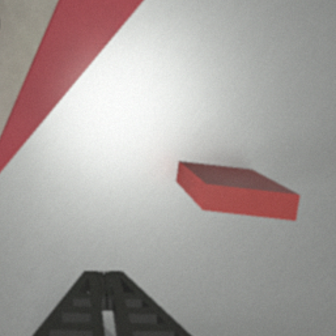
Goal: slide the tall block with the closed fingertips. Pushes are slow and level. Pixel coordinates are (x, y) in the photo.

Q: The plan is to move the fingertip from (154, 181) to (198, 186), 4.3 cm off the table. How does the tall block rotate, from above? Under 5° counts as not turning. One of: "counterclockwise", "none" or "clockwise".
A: none
